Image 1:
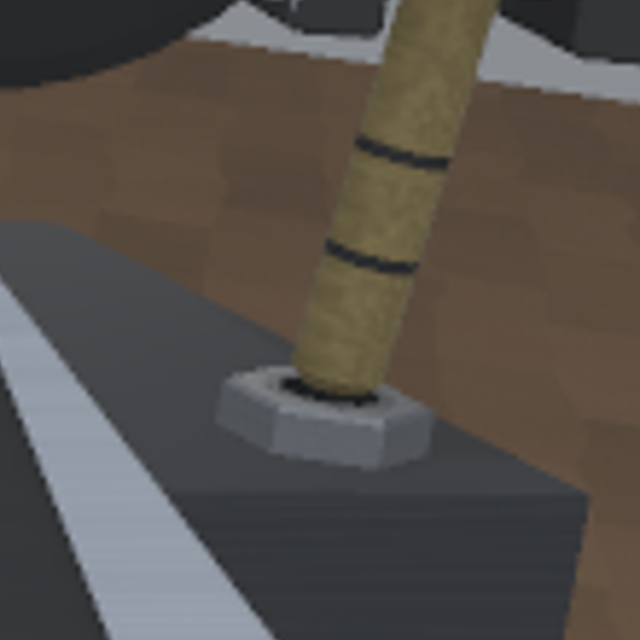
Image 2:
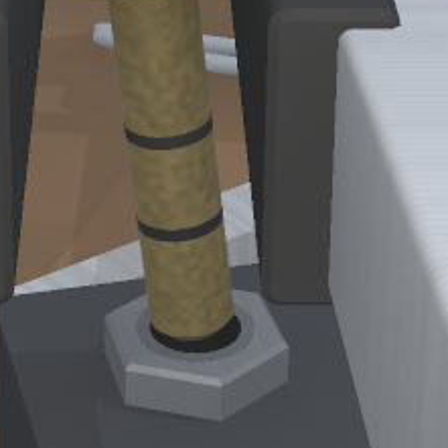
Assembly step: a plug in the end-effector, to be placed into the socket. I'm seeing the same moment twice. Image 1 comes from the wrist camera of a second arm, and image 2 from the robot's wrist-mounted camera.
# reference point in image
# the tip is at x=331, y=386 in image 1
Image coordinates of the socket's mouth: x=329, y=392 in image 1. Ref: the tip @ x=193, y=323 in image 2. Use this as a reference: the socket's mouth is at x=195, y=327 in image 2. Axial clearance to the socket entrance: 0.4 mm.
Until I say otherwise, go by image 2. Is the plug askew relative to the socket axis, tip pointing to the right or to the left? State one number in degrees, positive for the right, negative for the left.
6.6

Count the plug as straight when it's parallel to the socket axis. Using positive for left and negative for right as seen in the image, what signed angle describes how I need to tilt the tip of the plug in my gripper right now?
6.6°

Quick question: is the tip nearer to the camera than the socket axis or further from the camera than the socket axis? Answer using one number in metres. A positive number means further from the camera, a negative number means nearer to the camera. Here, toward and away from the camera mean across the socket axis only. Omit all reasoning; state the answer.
-0.0002
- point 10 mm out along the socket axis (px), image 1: x=354, y=251
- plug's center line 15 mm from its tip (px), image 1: x=394, y=178
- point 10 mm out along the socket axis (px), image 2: x=196, y=211
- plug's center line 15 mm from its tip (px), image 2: x=171, y=147
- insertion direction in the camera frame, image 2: [0.00, 0.93, 0.36]
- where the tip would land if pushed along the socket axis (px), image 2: x=193, y=328
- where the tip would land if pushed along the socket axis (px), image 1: x=330, y=391
